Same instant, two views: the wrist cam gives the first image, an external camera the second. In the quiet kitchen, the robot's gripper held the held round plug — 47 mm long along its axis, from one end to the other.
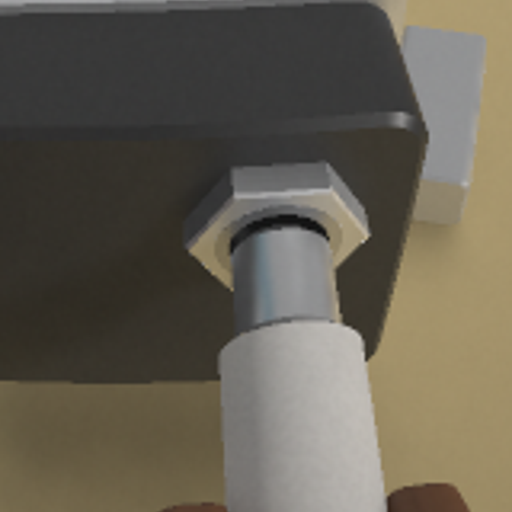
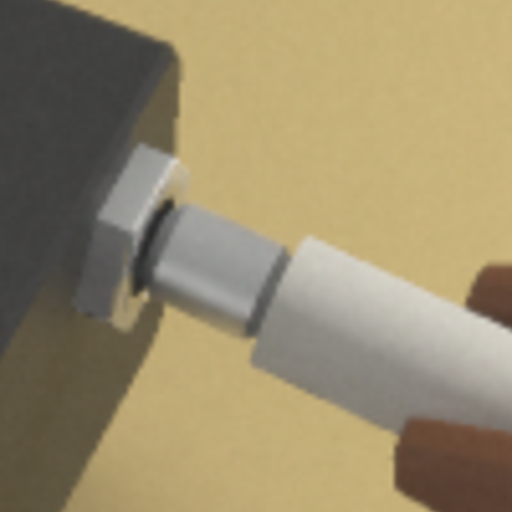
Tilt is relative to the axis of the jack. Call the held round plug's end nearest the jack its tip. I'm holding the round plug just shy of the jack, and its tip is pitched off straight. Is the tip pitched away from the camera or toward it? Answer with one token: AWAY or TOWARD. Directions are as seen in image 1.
TOWARD
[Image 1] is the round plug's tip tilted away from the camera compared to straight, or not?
no
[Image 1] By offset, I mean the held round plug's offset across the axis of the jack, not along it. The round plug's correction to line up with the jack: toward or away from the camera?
Away
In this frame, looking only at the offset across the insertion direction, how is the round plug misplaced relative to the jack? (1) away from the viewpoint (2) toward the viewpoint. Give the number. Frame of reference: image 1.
2
